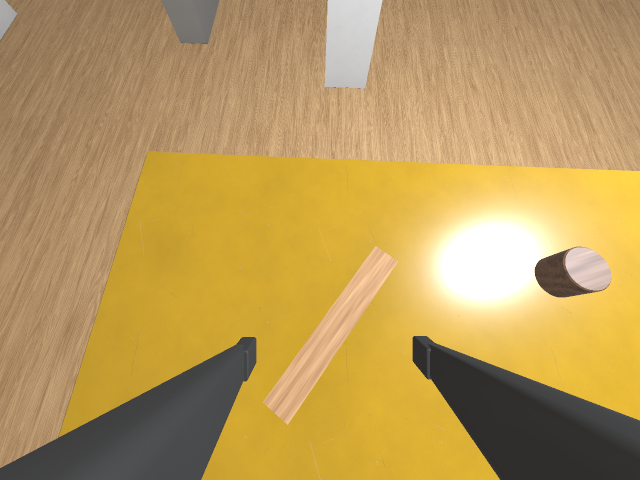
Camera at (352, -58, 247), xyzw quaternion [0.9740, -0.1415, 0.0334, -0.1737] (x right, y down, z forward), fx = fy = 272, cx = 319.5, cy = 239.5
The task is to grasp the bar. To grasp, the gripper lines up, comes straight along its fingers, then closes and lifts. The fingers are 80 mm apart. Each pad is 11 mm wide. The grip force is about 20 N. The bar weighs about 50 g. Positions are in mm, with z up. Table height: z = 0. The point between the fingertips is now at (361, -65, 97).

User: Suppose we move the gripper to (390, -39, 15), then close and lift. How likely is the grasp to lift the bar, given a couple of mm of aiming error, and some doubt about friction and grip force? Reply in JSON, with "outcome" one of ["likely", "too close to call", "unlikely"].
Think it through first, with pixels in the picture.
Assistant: Open fingertips: (304, 303) and (399, 303)
Their height above the table: 15 mm
Way in: clear.
The fingers overlap it by 12 mm from their tips.
Width at the pads: 40 mm
Once gripped, the pads press on it about 5° from head-on.
Weight: about 50 g
Center of mass: (335, 326)
The pads can hold that.
Answer: {"outcome": "likely"}

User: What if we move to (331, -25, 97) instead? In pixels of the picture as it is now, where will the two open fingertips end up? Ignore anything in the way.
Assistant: (186, 290) and (332, 289)

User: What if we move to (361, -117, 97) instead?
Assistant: (280, 469) and (457, 466)
